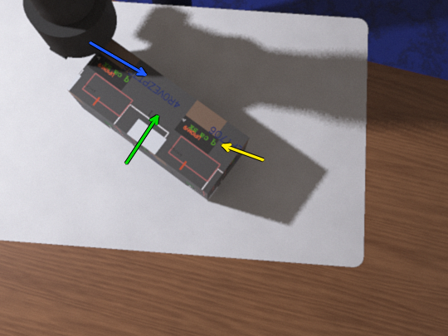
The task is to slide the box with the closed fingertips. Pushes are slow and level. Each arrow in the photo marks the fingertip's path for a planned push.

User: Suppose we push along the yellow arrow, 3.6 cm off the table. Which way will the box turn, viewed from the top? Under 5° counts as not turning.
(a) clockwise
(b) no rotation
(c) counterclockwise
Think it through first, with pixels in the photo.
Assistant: The push goes from (262, 159) to (223, 145).
In the photo, it goes mostly left.
The center of mass is at (160, 122).
The push's line passes through the center of mass.
Pushing left, through the center of mass, slides it with almost no turn.
Answer: b
